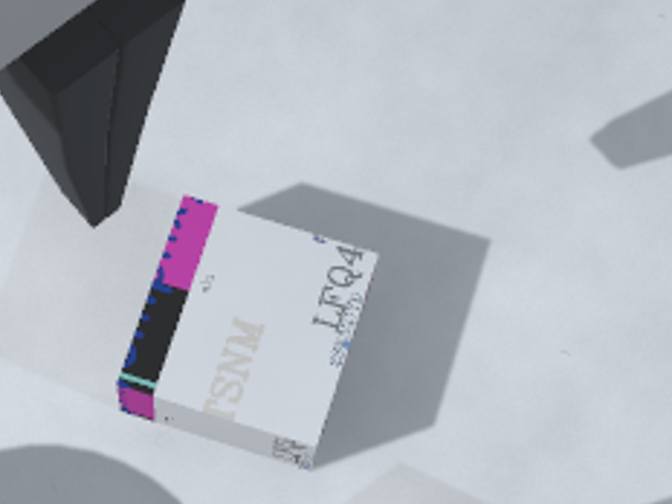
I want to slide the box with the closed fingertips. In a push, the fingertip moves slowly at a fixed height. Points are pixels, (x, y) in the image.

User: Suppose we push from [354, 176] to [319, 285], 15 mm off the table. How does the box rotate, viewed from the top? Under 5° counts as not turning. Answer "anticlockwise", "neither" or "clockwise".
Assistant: clockwise
